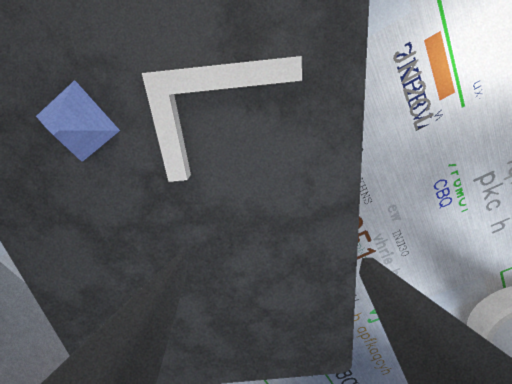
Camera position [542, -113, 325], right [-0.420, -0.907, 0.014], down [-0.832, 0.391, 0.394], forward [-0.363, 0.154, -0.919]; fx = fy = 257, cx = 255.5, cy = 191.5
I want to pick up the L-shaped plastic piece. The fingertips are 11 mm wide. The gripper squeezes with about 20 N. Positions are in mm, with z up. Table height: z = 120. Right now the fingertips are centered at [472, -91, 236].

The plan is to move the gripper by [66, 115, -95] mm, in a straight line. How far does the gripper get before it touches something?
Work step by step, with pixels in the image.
Path of the gripper's tip: [273, 265] to [87, 170]
Height above the table: 116 mm to 21 mm
Nothing is in the way.
Answer: All the way
